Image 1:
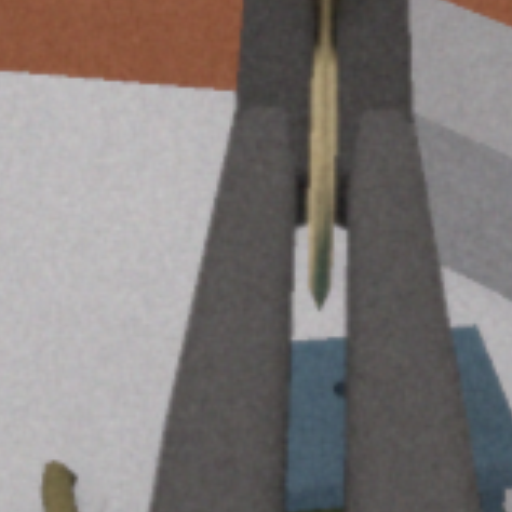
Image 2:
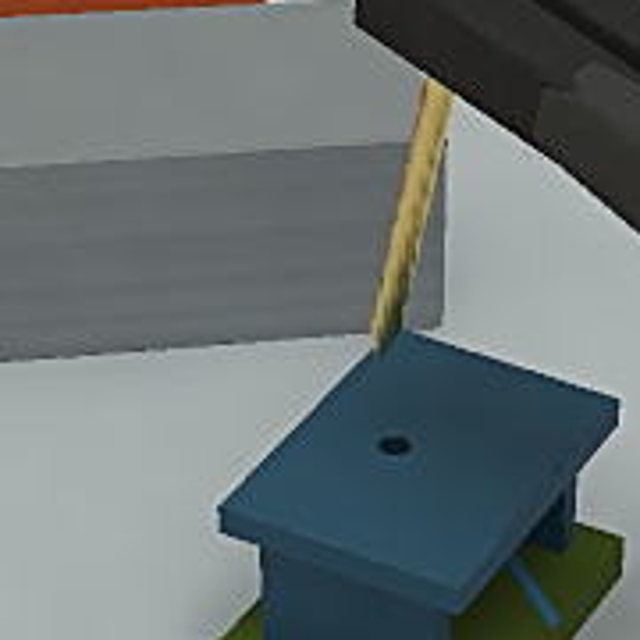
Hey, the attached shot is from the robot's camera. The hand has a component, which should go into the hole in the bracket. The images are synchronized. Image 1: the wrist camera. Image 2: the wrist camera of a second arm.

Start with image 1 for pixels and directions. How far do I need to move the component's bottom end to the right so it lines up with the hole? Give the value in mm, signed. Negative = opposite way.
4
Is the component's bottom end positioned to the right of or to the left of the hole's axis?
Left
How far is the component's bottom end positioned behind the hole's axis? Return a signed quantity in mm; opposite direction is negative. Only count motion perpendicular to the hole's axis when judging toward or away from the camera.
-1
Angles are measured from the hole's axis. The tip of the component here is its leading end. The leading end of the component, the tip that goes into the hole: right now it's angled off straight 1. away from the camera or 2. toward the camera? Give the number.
1
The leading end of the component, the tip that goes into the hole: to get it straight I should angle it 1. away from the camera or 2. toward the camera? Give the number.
2
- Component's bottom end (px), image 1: x=319, y=309
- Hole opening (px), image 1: x=346, y=387
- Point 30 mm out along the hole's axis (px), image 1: x=355, y=184
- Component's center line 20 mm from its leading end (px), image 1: x=322, y=193
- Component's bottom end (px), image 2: x=379, y=359
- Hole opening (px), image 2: x=394, y=443
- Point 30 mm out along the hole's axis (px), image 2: x=396, y=184
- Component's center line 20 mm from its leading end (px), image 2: x=414, y=200
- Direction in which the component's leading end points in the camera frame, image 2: [-0.25, 0.59, 0.77]
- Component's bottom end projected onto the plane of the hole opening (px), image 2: x=378, y=463
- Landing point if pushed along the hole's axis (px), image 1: x=316, y=391
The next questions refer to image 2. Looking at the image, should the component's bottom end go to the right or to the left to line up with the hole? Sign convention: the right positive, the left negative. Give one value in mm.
2
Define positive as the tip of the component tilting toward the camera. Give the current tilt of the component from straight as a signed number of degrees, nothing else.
-8
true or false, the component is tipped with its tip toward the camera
false
